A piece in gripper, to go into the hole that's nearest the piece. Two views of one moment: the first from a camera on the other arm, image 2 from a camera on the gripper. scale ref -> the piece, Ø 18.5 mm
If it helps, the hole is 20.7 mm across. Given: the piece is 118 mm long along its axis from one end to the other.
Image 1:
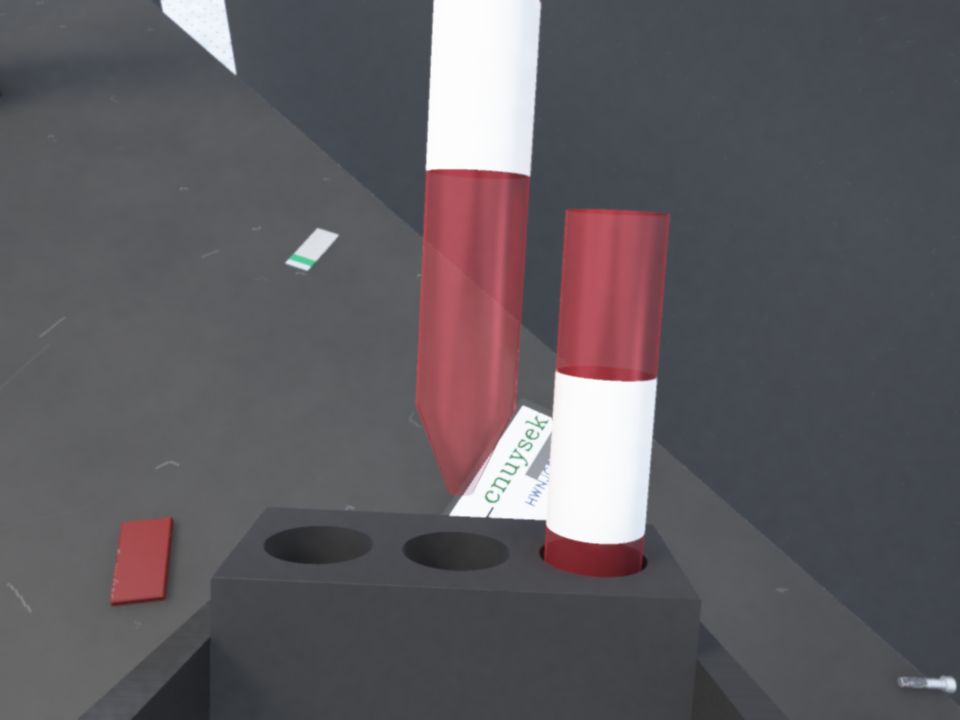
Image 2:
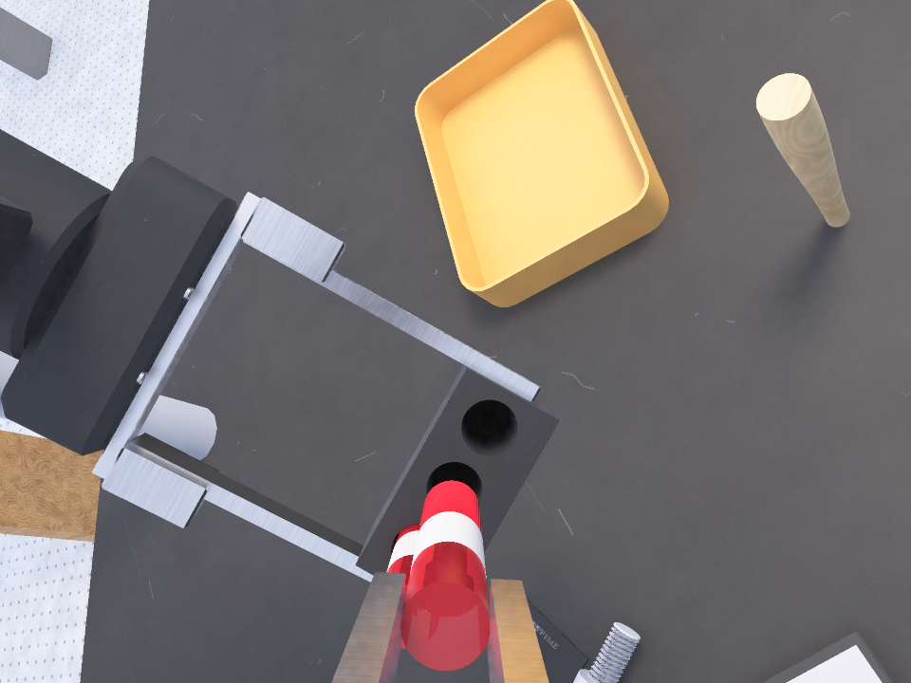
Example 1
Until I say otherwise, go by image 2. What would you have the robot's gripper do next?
It's lined up and straight, so slide it straight in.
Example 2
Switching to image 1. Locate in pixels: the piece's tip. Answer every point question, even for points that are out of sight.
(460, 492)
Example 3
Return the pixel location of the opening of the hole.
(456, 550)
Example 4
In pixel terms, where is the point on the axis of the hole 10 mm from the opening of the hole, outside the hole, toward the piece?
(458, 499)
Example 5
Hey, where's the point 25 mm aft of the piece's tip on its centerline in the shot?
(468, 361)
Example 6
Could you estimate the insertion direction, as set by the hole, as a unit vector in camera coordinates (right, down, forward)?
[-0.05, 0.99, 0.13]
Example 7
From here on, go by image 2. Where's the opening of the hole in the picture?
(454, 489)
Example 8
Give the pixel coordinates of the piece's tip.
(452, 497)
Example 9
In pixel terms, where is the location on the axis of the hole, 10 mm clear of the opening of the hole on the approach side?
(454, 495)
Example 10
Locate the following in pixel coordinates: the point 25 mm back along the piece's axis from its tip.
(451, 514)
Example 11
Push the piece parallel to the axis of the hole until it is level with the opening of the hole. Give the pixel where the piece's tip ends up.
(452, 490)
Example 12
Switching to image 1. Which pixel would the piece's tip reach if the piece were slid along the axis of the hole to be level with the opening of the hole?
(458, 551)
